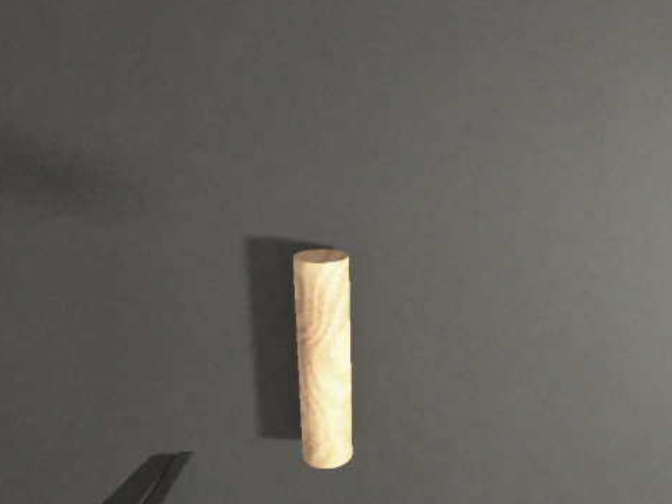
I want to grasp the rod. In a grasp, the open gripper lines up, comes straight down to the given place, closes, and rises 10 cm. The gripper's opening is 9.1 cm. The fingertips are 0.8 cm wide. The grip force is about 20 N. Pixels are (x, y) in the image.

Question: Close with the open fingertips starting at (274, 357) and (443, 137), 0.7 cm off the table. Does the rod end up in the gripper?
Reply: No
